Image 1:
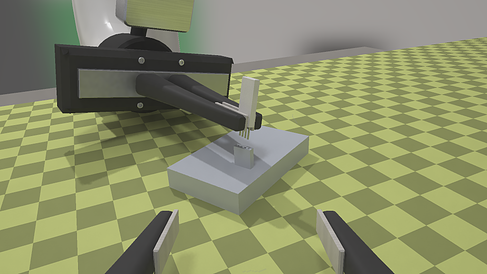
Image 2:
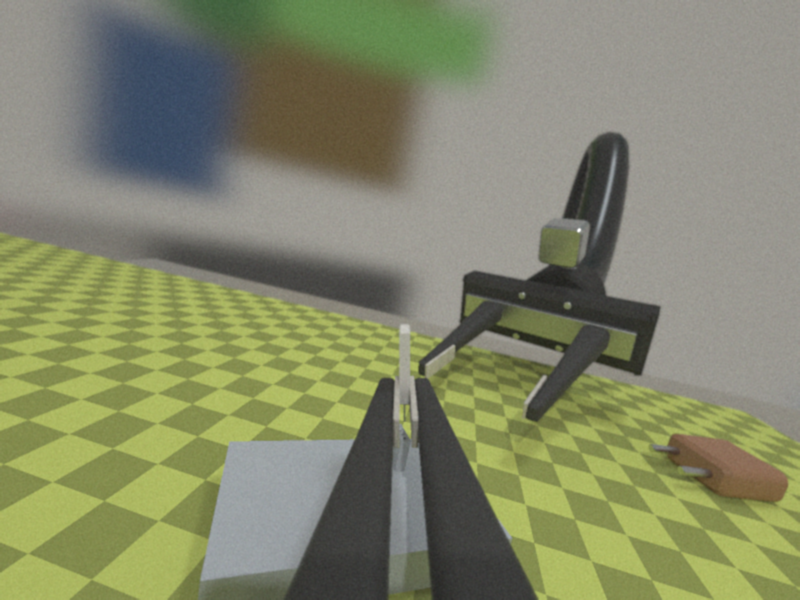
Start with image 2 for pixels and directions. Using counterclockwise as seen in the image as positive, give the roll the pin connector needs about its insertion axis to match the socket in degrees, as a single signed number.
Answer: 19
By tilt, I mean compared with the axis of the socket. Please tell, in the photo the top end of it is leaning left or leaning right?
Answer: left
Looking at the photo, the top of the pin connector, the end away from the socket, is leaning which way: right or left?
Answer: left
